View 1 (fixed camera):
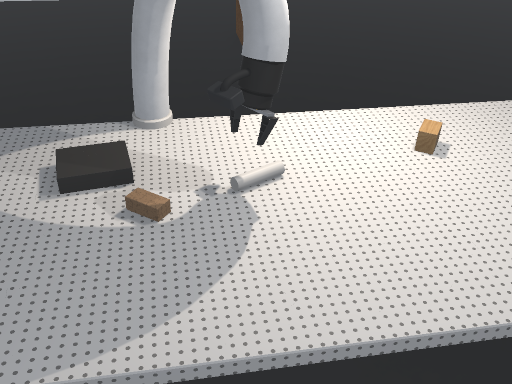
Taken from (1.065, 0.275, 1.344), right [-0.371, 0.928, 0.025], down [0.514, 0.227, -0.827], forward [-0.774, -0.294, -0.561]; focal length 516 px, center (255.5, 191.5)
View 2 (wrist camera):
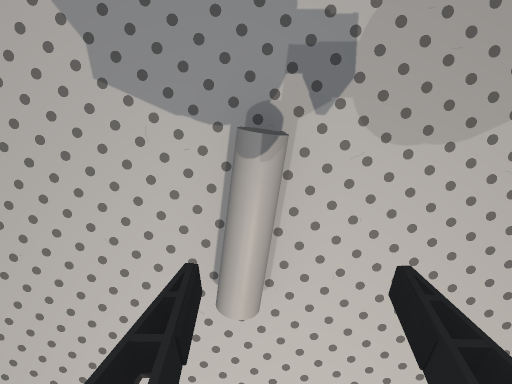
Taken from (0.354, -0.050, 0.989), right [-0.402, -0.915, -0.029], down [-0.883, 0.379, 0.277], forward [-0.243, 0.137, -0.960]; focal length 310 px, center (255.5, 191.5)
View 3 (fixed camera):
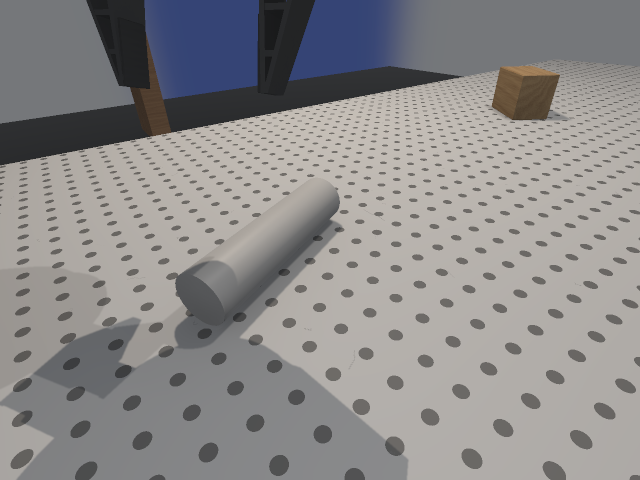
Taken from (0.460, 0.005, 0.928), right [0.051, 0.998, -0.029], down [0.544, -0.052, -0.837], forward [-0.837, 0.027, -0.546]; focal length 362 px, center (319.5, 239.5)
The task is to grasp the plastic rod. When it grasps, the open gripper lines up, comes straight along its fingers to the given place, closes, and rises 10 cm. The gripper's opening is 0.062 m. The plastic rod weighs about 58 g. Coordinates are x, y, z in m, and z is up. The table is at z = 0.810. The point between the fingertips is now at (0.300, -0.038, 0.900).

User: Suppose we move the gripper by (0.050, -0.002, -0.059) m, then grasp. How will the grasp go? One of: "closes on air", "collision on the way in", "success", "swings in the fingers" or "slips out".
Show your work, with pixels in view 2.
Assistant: Open fingertips: (182, 122) and (314, 122)
Their height above the table: 0.031 m
Way in: clear.
Between the pads: nothing. They close 0.002 m short of it.
Answer: closes on air

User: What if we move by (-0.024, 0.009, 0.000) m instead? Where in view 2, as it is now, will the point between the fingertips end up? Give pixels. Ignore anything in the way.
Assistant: (297, 344)

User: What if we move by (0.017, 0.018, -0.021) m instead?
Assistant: (230, 230)

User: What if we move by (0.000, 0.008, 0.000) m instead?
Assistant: (272, 287)

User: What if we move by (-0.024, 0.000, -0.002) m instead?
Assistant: (319, 332)

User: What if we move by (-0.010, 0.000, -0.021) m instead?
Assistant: (300, 271)

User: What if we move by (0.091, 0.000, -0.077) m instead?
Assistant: (212, 44)

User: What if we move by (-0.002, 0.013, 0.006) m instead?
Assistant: (260, 311)

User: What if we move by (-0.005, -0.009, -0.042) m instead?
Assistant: (309, 229)
